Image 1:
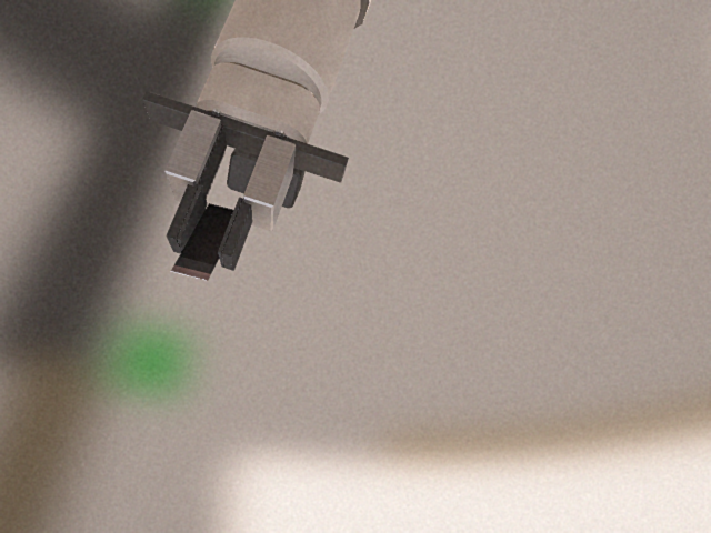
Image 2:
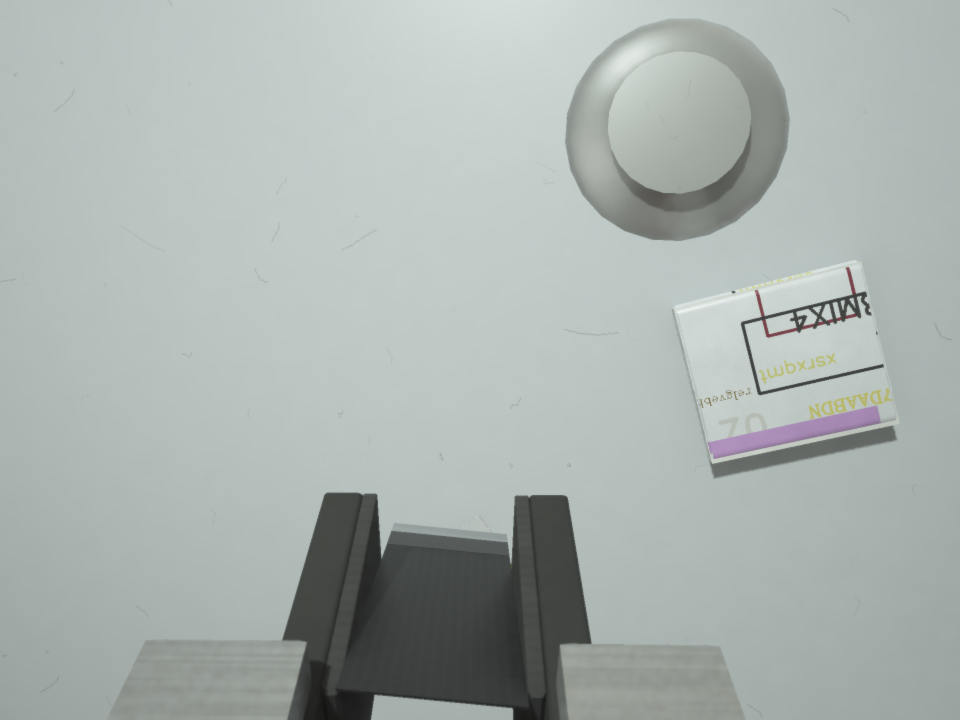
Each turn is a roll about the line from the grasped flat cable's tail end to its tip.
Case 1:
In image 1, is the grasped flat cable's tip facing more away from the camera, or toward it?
Toward
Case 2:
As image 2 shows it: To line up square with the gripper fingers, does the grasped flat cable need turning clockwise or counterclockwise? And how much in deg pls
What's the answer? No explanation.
Counterclockwise, 5°
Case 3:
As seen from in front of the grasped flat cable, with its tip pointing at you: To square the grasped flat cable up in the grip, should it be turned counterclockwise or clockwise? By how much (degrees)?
Clockwise, 5°
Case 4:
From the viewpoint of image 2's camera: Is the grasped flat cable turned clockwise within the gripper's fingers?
Yes
